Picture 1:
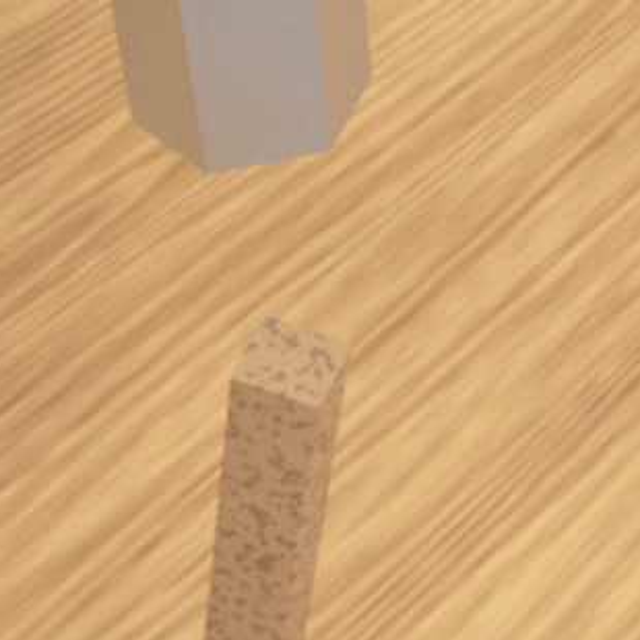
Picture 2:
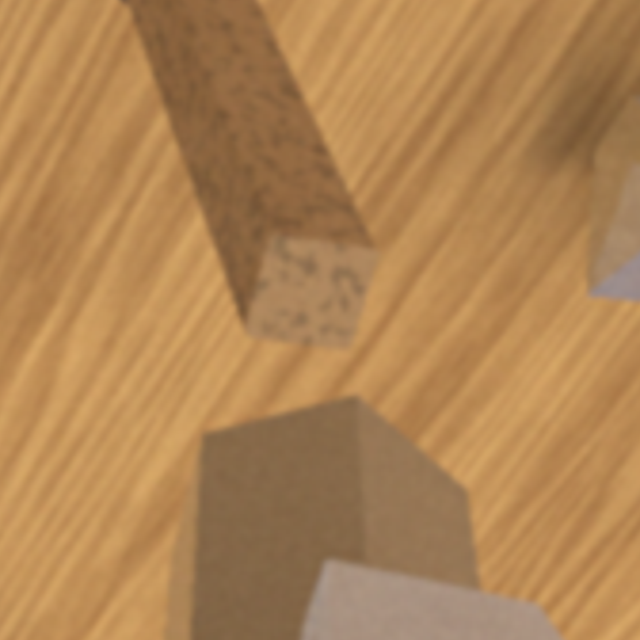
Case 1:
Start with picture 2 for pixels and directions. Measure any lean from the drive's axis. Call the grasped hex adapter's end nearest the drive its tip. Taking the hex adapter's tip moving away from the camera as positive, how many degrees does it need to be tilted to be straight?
-6.3°
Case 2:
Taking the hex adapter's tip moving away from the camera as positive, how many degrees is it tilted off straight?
6.3°
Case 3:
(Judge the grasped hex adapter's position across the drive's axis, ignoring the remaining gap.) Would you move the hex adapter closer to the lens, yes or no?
No
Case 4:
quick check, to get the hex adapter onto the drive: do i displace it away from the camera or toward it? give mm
away from the camera, 2.4 mm
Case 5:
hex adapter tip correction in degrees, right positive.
-9.7
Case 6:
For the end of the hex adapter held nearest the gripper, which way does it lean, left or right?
left
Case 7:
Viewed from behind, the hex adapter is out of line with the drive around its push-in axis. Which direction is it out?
Counterclockwise
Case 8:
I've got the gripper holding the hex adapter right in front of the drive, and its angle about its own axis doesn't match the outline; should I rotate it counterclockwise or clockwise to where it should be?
Rotate it 30.7° clockwise.
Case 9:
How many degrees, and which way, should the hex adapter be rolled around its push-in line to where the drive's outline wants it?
30.7° clockwise.
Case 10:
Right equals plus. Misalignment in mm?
-5.9 mm
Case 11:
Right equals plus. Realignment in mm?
5.9 mm
